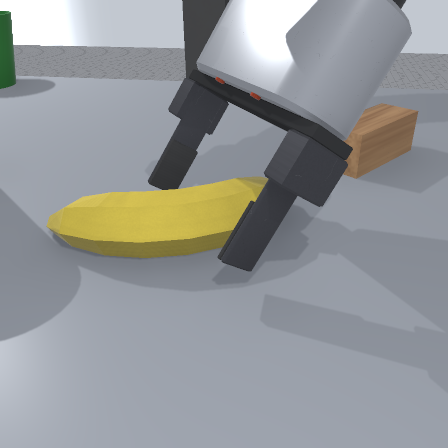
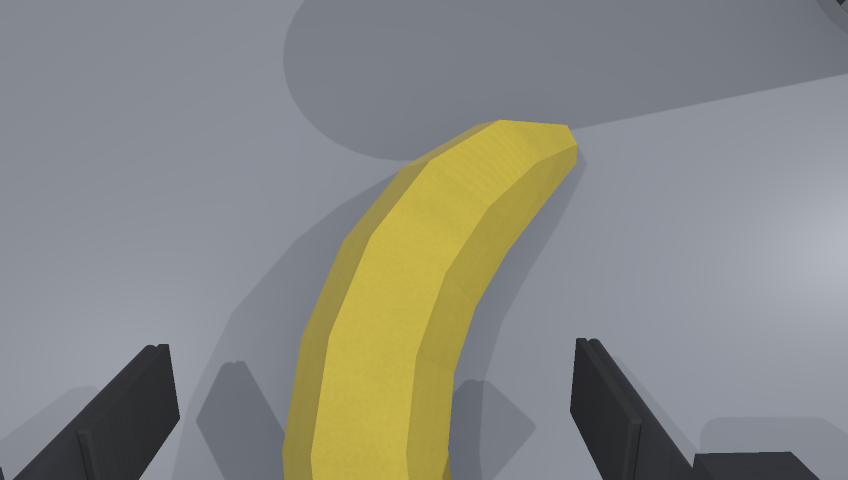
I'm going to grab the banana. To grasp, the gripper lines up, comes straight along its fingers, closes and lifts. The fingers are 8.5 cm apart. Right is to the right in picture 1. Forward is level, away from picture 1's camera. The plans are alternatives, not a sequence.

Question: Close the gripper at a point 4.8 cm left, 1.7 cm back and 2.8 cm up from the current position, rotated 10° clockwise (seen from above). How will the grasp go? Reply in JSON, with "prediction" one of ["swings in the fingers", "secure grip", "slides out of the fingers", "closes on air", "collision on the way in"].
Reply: {"prediction": "closes on air"}

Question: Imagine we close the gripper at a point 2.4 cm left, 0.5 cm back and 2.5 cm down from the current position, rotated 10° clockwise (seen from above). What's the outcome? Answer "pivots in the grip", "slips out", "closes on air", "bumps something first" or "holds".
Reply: bumps something first

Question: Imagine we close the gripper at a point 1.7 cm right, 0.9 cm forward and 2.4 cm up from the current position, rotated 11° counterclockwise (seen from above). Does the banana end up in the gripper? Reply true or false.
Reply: false
